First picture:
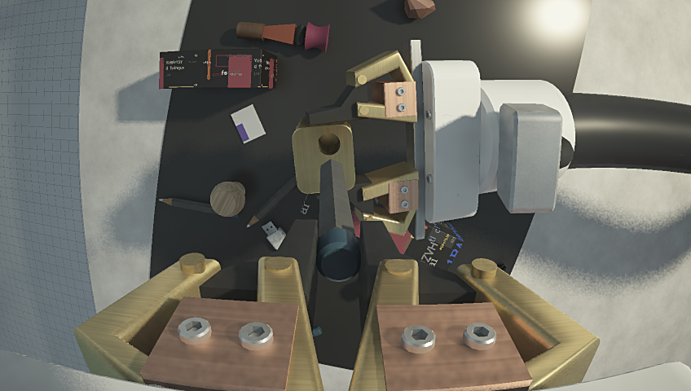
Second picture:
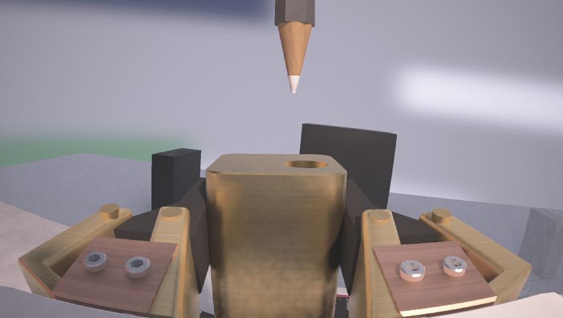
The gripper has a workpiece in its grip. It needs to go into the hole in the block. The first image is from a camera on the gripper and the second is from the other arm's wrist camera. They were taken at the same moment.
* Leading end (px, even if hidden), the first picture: [331, 160]
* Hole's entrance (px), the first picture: [328, 144]
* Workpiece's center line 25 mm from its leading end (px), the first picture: [332, 176]
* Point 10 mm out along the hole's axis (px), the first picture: [328, 148]
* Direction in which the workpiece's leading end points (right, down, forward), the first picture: [-0.03, -0.33, 0.94]
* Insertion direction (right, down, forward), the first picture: [-0.01, -0.34, 0.94]
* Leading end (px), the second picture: [293, 93]
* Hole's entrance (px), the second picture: [306, 164]
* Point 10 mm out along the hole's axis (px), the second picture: [307, 124]
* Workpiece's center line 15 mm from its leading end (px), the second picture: [294, 32]
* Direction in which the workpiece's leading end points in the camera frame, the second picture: [-0.02, 0.98, 0.20]
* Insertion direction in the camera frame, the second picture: [-0.01, 0.99, 0.17]
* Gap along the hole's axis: 18 mm
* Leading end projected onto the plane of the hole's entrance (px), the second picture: [292, 164]
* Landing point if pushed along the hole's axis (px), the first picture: [331, 151]

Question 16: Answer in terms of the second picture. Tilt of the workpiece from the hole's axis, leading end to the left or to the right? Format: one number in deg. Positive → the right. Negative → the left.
-0.6

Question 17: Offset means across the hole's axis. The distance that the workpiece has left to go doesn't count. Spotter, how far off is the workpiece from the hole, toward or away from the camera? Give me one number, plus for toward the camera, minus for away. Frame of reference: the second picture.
+1 mm

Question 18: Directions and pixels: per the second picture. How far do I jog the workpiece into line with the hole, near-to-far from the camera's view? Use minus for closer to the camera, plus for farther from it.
+1 mm

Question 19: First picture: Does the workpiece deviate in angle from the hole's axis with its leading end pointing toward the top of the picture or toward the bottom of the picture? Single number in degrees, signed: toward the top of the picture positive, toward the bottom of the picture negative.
-0.6

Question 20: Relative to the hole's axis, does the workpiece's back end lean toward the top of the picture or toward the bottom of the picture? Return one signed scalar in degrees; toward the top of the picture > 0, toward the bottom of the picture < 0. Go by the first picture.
0.6

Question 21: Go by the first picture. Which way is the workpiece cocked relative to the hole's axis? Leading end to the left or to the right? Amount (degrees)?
Left, 1.5°

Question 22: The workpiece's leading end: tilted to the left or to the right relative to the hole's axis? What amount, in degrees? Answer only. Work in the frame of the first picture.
Left, 1.5°

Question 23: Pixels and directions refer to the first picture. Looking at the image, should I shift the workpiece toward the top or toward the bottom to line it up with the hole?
Shift it toward the top of the image.
